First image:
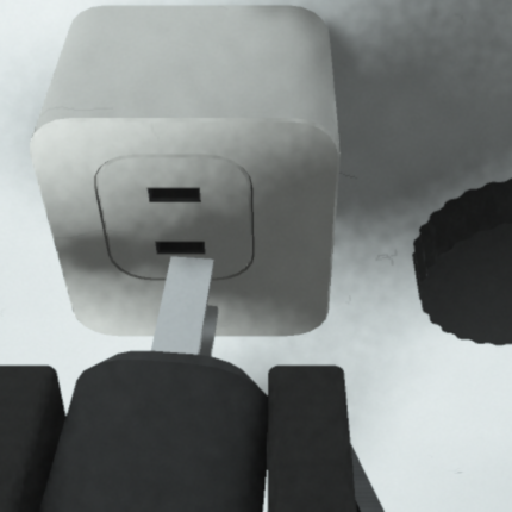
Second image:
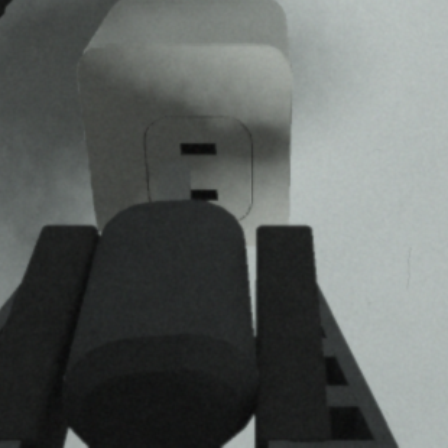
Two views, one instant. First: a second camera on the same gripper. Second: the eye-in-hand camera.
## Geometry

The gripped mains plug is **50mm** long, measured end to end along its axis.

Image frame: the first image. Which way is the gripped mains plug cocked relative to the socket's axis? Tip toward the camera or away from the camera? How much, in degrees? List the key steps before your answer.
If it were straight, the gripped mains plug would be seen about 54° from end-on
It's seen about 58° from end-on
Its tail end leans 58 - 54 = 4° away from the camera, so its tip points toward the camera
Answer: Toward, 4°

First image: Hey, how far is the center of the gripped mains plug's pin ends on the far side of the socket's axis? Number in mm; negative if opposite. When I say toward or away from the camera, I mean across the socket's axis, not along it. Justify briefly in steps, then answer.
The first image: tip at (196,283), socket at (177,222)
The second image: tip at (177,189), socket at (199,172)
Let g be the gap along the axis, d the offset away from the first image's camera, and s the offset to the right in the first image
s ≈ 3.9 mm
In the first image it looks 8.8 mm out along the axis: 0.76 g + 0.65 d - 0.01 s = 8.8
In the second image it looks 4.0 mm out along the axis: 0.61 g - 0.79 d + 0.02 s = 4.0
Solving: g = 9.6 mm, d = 2.4 mm
Answer: 2.4

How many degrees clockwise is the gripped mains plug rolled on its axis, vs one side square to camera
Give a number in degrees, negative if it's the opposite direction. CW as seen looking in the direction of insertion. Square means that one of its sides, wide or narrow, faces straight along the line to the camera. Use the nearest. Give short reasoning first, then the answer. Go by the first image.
Across its tip, its midline runs from (175,281) to (216,284)
Square to the camera, that would run from (175,279) to (216,286)
So it's rolled about 10° counterclockwise
Answer: -10

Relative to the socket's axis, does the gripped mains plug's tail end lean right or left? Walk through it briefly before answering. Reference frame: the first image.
Tip at (196,283)
30 mm back along its center line: (158,489)
If it were straight, that would be at (177,484)
The difference has a component of 18.6 px left
At about 8.08 px/mm, that's 18.6 / 8.08 = 2.3 mm
Its tail end leans asin(2.3 / 30) = 4° that way, so its tip points right
Answer: Left
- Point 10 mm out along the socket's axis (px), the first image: (171,273)
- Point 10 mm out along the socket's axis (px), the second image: (194,202)
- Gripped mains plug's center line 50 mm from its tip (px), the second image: (160,418)
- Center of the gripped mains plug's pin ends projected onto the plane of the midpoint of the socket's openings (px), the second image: (183,161)
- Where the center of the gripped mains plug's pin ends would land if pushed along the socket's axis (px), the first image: (200,234)

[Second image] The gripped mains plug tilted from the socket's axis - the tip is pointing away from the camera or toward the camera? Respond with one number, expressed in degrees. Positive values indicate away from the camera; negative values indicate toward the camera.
4

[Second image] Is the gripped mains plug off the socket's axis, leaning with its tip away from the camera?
Yes
